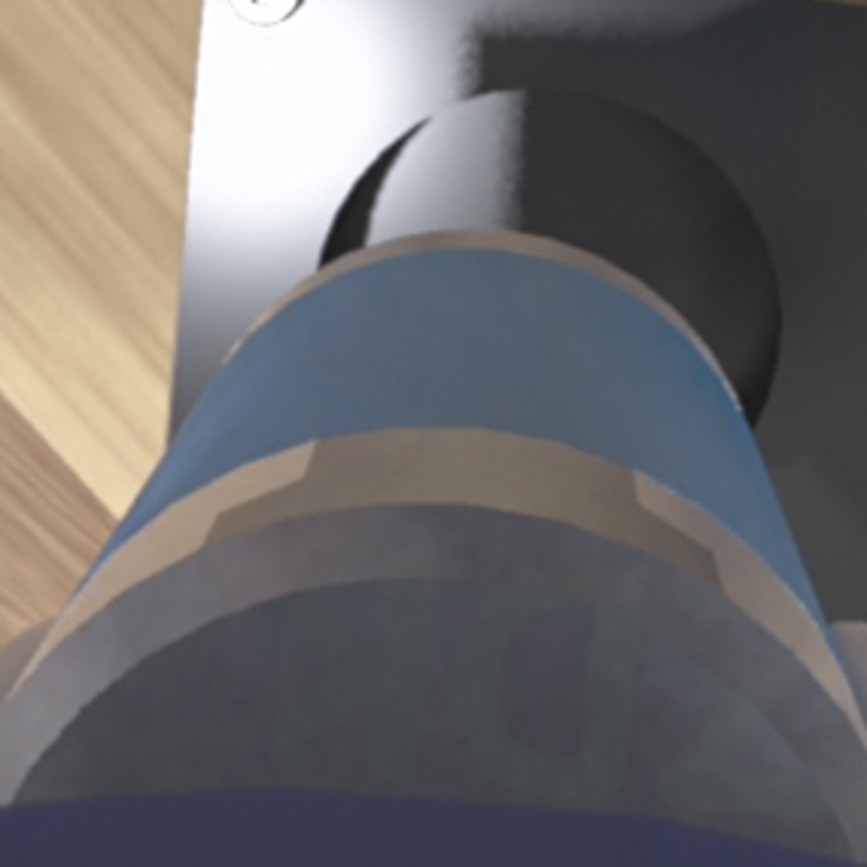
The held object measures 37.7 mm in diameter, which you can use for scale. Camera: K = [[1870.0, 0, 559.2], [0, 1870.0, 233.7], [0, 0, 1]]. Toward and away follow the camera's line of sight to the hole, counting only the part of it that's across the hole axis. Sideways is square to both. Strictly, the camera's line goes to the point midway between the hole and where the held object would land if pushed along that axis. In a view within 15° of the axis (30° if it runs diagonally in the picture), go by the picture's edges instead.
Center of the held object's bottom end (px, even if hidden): (472, 500)
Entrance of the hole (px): (544, 323)
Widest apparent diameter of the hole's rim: 471 px
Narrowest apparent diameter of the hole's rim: 450 px
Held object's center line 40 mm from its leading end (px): (444, 784)
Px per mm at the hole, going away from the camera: 10.6
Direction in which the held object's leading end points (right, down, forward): [-0.01, -0.19, 0.98]
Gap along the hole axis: 45.4 mm
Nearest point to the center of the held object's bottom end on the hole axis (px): (473, 499)
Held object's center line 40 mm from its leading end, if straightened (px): (350, 806)
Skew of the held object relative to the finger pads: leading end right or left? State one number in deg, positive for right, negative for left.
-0.2
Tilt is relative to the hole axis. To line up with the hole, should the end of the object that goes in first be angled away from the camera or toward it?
toward
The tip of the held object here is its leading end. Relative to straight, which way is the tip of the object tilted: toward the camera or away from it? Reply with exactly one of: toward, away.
away
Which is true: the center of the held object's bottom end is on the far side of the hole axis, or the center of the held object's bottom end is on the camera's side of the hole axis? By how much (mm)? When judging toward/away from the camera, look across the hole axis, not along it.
Far side, 0.1 mm
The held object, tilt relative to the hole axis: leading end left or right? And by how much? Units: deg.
Left, 5.2°
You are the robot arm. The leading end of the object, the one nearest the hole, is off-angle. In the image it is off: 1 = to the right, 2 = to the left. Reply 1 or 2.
2
